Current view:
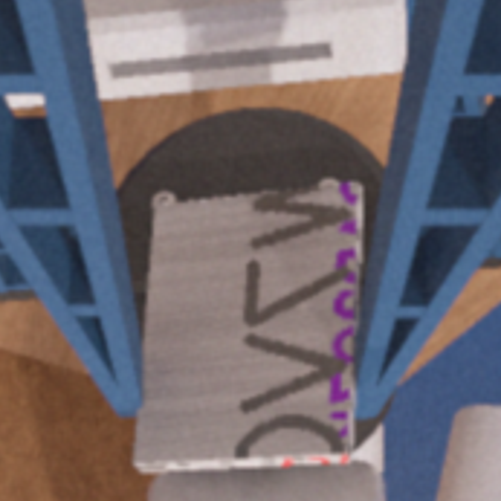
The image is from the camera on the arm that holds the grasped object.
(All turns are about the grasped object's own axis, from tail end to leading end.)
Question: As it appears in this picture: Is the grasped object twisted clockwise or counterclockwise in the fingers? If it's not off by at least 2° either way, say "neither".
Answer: Counterclockwise
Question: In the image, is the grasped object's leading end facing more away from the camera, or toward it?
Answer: Away
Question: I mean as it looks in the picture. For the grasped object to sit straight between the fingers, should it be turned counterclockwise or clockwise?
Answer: Clockwise
